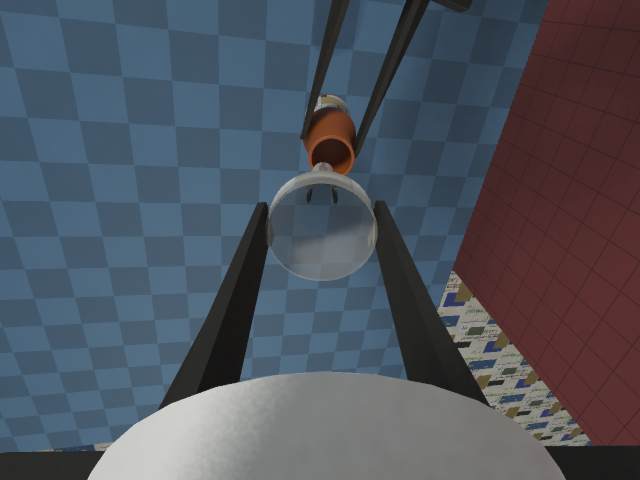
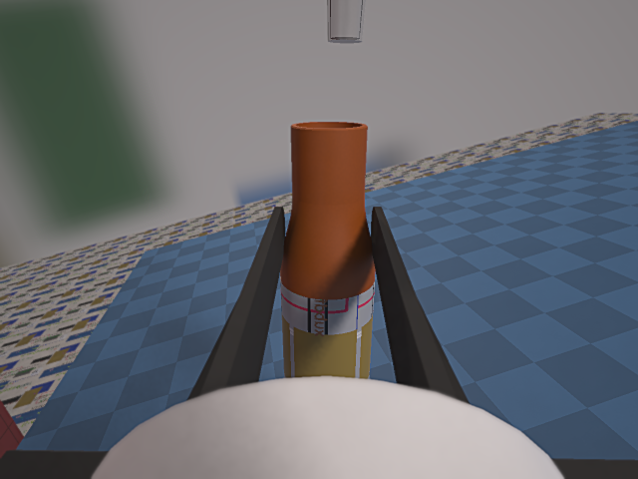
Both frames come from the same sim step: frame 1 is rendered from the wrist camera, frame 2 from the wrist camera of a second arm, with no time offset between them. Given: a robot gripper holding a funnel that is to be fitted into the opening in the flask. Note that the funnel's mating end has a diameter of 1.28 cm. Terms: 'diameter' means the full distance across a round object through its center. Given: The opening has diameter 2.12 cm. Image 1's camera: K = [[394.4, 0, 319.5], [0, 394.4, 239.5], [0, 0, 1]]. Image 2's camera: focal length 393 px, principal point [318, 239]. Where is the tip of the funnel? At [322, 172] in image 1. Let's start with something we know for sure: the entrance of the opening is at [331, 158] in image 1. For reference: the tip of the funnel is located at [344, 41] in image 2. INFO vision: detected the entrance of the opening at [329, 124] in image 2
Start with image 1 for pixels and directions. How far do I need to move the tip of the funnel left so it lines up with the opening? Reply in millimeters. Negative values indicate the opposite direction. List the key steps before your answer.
Tip at [322, 172], opening at [331, 158]
Gap along the axis ≈ 23.7 mm
Pushed straight in, it lands at [322, 158]
Its miss has a component of 8.9 px left
Scale that way ≈ 1.9 px/mm
Offset = 8.9 / 1.9 = 4.7 mm
Answer: -4.7
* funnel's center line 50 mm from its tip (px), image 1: [321, 217]
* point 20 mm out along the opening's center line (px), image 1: [332, 170]
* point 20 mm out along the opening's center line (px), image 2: [329, 55]
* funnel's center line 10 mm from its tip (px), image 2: [346, 2]
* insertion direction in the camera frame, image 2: [0.00, 0.93, 0.37]
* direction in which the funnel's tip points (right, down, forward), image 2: [-0.02, 0.93, 0.36]
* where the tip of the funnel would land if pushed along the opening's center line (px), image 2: [343, 124]
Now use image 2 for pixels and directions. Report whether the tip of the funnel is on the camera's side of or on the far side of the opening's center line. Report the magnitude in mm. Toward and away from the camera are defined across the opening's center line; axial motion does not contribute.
far side, 1.5 mm
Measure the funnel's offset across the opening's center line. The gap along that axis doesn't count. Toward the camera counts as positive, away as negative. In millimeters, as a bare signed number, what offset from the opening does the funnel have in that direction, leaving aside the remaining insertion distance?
-1.5
